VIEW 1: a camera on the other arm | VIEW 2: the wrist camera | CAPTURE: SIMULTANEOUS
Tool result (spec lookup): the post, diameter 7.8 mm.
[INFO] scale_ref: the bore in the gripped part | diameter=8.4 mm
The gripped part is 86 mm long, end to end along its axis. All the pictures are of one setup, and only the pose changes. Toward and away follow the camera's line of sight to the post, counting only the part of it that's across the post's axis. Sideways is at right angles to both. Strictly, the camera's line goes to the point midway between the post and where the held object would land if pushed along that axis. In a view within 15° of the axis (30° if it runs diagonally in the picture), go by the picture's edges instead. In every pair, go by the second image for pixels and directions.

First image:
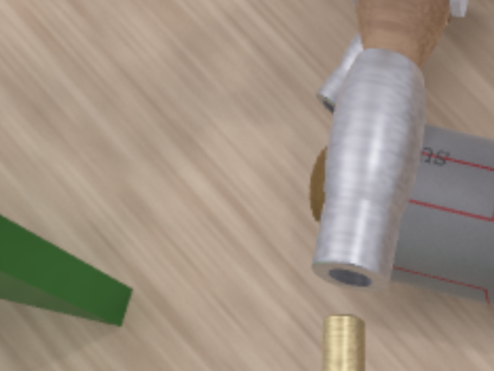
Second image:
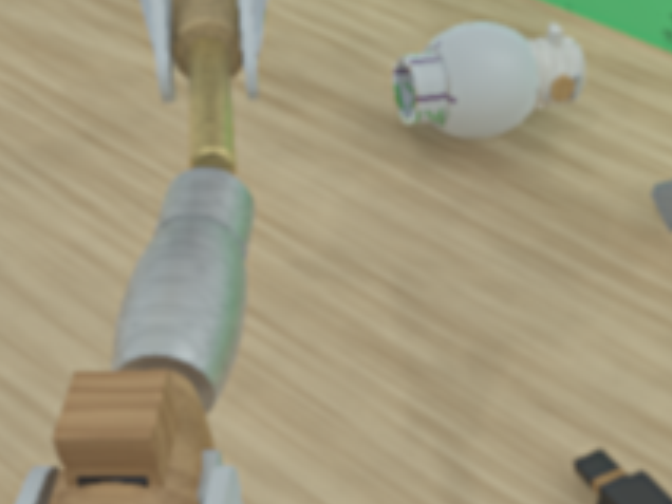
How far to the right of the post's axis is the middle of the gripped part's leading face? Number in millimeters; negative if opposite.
-0.6
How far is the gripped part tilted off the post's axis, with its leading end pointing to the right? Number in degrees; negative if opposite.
9
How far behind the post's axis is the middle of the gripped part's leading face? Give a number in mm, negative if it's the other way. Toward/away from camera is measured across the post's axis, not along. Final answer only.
1.3
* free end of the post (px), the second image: (213, 169)
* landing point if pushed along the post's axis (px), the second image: (209, 175)

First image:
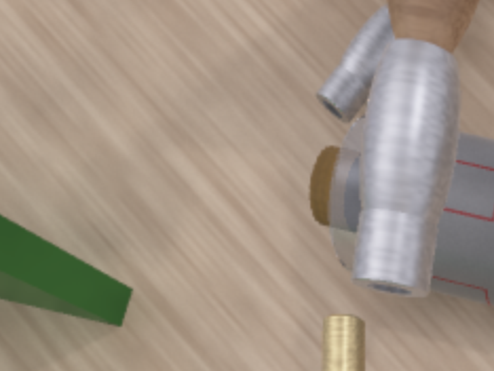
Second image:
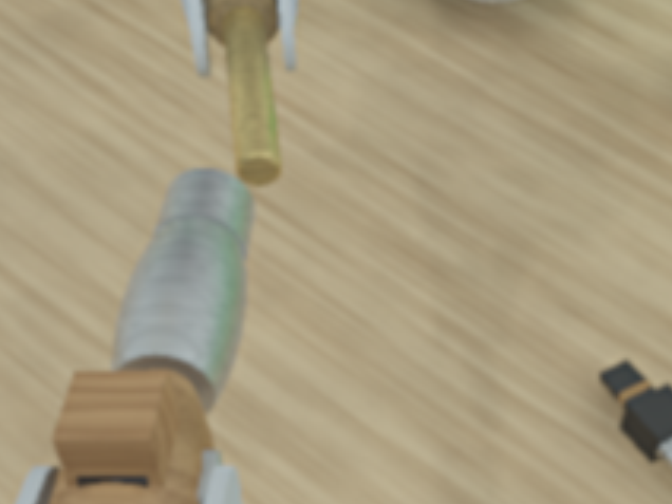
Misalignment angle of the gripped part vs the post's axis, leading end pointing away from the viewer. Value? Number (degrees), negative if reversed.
10
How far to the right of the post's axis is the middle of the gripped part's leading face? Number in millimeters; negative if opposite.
-8.3
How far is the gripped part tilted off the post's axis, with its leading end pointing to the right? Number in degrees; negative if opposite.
10
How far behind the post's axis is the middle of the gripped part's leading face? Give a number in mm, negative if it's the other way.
1.0
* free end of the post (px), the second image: (259, 172)
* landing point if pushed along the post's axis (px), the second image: (208, 179)

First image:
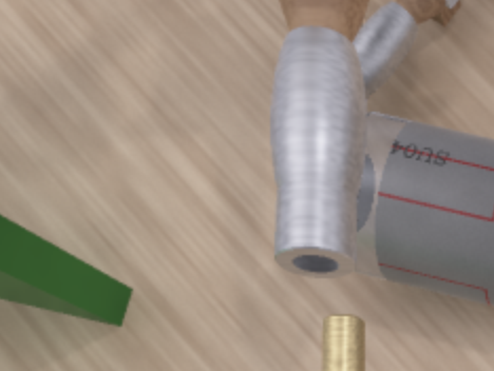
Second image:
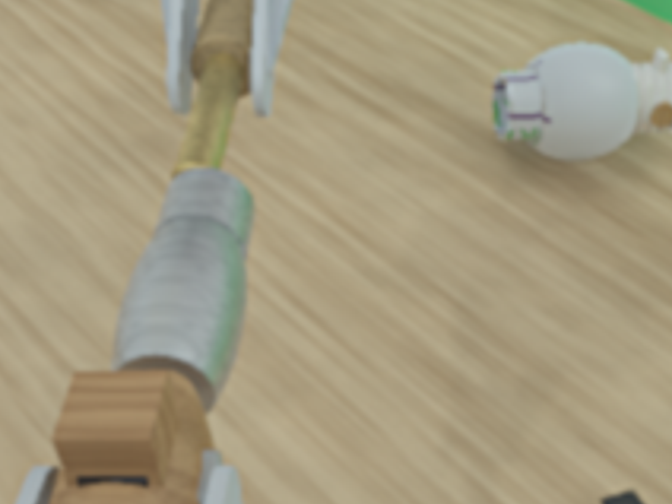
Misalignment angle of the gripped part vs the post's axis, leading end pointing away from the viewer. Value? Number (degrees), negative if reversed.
0
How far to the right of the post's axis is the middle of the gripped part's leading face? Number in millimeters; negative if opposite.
3.5
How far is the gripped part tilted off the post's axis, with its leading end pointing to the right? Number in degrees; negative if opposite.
0
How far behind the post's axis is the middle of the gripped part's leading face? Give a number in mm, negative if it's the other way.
-4.2
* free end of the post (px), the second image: (193, 185)
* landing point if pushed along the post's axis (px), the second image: (219, 171)

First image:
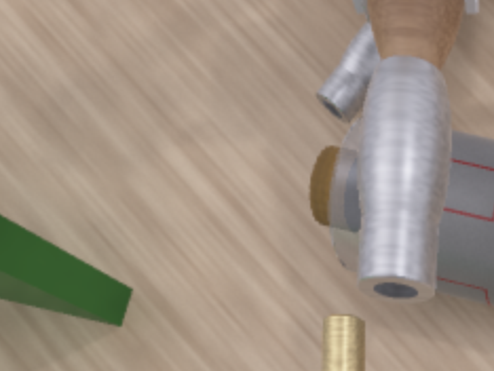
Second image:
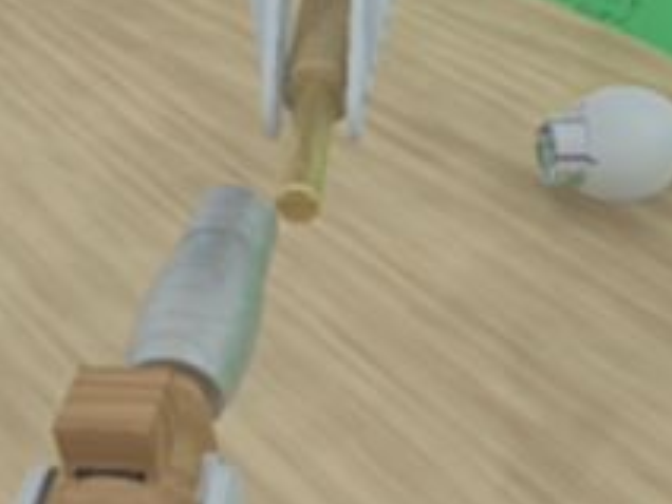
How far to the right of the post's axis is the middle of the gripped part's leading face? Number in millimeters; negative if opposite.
-9.3
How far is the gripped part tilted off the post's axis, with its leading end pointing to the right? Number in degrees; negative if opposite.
3
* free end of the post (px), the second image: (297, 206)
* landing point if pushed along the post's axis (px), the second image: (239, 205)

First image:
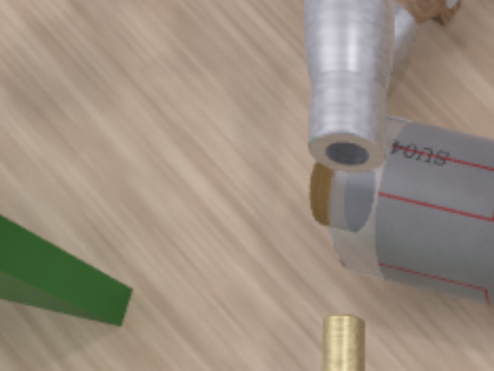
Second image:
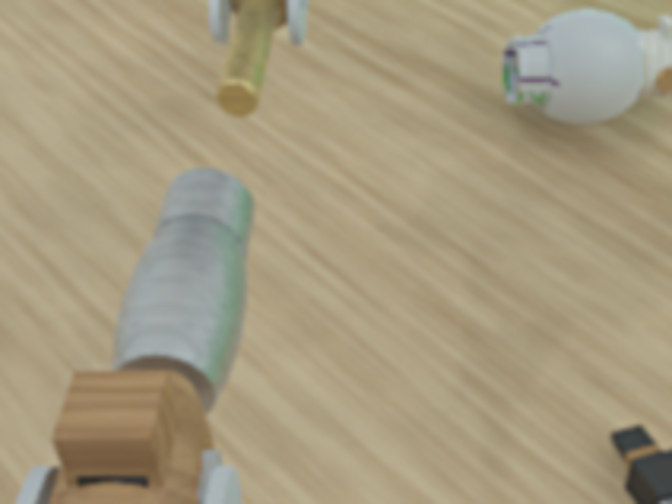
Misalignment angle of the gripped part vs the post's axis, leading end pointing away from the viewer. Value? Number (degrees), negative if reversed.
0
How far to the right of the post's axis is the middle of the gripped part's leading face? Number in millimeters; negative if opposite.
0.0
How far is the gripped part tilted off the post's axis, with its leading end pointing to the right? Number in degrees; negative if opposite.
0
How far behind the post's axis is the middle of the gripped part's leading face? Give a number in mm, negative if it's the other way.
0.0
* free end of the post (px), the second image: (237, 99)
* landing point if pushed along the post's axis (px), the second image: (237, 99)
